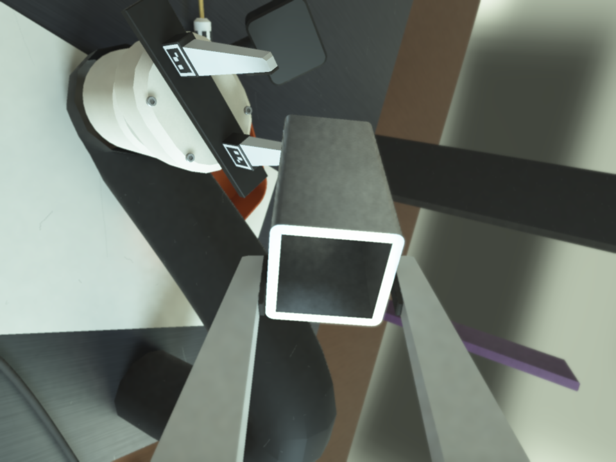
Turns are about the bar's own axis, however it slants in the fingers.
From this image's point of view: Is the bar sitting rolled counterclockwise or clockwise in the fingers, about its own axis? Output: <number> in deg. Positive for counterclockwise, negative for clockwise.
-6
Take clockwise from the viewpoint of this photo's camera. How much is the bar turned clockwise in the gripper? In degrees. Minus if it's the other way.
+6
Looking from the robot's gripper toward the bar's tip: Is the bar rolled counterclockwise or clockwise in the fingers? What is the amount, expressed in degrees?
Clockwise, 6°
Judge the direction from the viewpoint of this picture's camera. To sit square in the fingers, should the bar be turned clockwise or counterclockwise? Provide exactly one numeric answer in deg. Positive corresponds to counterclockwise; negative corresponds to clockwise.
+6
